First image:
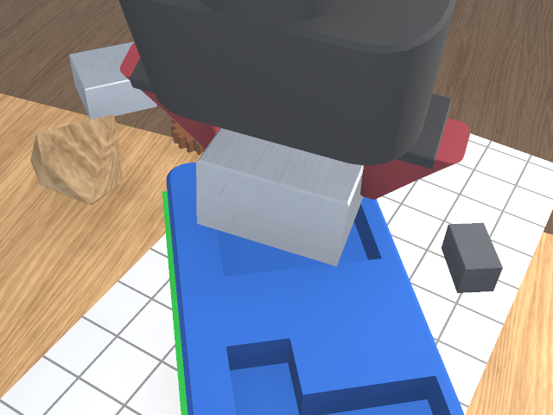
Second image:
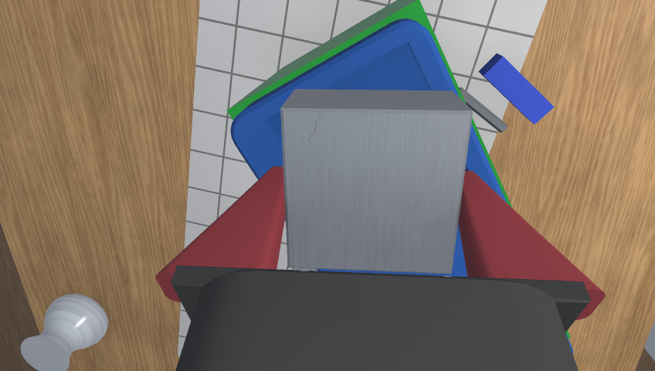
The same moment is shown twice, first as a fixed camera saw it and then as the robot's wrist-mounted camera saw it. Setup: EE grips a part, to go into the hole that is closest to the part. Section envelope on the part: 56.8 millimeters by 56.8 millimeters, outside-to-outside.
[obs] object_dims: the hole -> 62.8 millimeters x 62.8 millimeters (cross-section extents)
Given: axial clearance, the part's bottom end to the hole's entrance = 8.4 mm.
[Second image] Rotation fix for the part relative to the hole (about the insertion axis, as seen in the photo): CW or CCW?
CCW
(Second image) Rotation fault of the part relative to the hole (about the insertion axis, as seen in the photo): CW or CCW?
CW
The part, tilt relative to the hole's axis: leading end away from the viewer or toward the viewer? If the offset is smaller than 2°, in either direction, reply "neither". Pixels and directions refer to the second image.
neither
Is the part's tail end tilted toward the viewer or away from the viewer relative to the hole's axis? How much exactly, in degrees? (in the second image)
toward, 1°
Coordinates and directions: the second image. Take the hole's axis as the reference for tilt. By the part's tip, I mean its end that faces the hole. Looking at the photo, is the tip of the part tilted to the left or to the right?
To the left.
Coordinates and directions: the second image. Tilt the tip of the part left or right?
Right
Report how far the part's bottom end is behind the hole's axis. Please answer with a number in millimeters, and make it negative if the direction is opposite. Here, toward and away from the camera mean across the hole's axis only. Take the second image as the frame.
1.7
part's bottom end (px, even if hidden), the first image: (288, 199)
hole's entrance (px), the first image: (289, 211)
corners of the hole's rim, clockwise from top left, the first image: (207, 169), (343, 157), (381, 258), (224, 276)
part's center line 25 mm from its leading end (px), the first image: (294, 152)
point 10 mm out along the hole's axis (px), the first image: (290, 194)
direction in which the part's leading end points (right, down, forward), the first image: [-0.08, 0.72, 0.69]
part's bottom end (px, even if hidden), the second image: (369, 162)
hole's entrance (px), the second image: (370, 151)
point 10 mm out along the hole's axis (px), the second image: (370, 159)
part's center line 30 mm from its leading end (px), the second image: (371, 193)
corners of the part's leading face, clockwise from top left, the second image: (298, 91), (448, 92), (434, 226), (301, 222)
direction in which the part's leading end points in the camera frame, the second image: [0.07, -0.39, 0.92]
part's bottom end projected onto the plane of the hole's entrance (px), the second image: (370, 155)
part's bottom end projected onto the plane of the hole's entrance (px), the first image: (287, 214)
